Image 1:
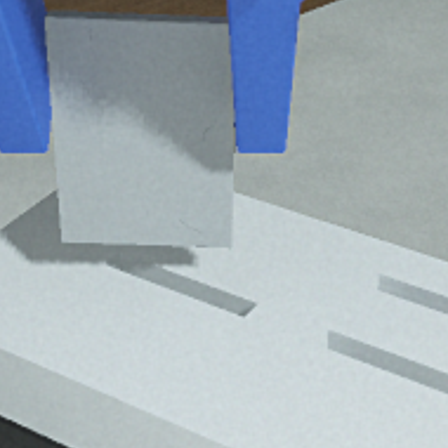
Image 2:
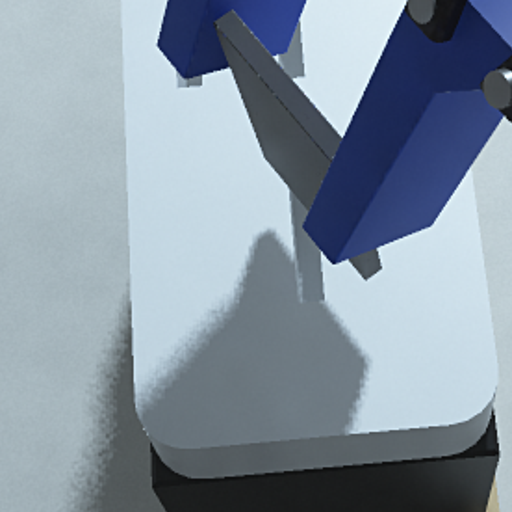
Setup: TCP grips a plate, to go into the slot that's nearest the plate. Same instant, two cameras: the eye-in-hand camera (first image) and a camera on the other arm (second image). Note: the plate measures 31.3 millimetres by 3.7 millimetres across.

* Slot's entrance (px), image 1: (179, 283)
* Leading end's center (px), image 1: (147, 240)
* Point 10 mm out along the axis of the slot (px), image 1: (176, 240)
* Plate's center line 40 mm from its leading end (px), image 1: (141, 31)
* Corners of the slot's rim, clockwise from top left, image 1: (104, 264), (119, 252), (258, 303), (244, 317)
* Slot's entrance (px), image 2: (304, 222)
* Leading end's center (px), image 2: (322, 212)
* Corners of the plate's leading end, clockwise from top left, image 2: (264, 158), (280, 146), (382, 269), (365, 281)
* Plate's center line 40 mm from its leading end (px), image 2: (283, 92)
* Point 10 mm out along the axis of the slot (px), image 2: (301, 196)
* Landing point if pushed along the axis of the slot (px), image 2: (324, 239)
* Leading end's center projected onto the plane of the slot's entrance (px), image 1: (152, 286)
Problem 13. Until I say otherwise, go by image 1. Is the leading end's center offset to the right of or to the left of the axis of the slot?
Left
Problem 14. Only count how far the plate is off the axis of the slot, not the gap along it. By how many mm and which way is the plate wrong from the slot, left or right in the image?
5 mm left
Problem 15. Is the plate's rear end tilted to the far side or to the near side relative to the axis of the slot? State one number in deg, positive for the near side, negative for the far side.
-5
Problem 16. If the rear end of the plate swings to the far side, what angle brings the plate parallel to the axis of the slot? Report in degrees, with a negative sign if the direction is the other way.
-5
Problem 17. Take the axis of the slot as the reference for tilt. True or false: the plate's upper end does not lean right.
false
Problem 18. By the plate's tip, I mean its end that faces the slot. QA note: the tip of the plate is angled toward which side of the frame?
Left
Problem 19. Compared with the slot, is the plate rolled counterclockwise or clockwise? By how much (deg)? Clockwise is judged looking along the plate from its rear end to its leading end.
Counterclockwise, 31°
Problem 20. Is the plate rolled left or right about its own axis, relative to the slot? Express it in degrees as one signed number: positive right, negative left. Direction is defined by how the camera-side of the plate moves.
31
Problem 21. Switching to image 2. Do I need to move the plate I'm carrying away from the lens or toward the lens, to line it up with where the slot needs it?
I need to move it away from the lens.
